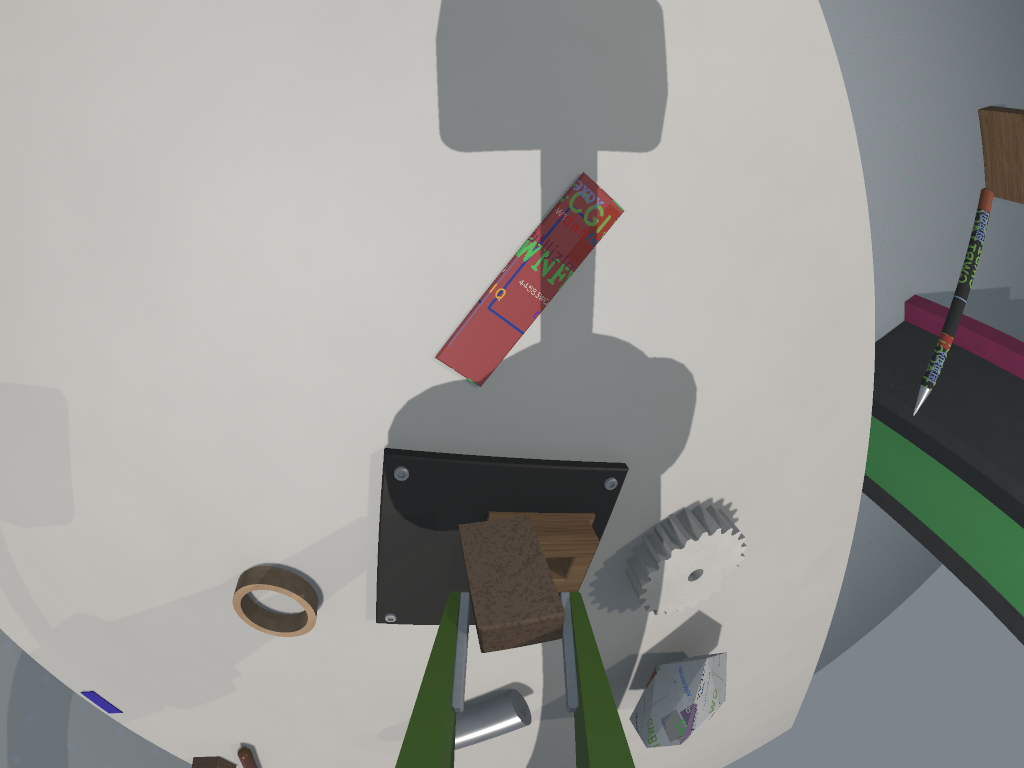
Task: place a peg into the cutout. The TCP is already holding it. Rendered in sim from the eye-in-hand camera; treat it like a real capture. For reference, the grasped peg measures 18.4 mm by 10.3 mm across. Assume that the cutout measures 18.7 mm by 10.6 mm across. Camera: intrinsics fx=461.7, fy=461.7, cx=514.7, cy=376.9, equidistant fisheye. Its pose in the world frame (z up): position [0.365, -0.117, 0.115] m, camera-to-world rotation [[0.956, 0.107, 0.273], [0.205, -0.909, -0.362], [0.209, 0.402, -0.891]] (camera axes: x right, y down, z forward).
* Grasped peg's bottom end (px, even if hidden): (494, 532)
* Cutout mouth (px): (543, 570)
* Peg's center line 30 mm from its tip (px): (519, 622)
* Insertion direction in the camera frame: [-0.21, -0.40, 0.89]
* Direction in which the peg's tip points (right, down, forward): [-0.21, -0.40, 0.89]
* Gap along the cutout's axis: 9.0 mm
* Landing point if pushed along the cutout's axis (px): (488, 511)
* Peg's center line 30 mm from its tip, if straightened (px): (519, 622)

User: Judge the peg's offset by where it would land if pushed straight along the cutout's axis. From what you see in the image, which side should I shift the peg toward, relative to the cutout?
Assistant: The right

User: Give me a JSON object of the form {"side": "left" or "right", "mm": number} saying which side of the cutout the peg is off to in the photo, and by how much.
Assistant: {"side": "left", "mm": 10.1}

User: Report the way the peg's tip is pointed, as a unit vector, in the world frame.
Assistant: [0.00, 0.00, -1.00]

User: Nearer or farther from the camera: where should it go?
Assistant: farther

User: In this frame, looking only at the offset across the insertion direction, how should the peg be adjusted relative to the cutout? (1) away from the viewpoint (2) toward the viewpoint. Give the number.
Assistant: 1

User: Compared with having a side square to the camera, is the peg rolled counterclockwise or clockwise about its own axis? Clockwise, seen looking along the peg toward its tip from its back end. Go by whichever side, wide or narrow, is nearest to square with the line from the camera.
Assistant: Clockwise

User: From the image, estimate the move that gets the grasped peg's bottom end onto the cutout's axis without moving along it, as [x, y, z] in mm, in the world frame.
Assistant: [22.4, -24.8, 0.0]

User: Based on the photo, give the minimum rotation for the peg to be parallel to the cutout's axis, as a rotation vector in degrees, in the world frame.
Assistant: [0, 0, 0]

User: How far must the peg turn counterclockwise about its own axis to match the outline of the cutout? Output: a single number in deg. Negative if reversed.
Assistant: -13

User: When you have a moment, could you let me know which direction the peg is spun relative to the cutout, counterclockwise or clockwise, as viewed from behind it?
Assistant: Counterclockwise

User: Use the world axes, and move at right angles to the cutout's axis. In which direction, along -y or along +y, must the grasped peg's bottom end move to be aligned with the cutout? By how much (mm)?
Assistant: -y, 24.8 mm

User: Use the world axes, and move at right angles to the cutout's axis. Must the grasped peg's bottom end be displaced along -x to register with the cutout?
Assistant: No
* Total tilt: 0°
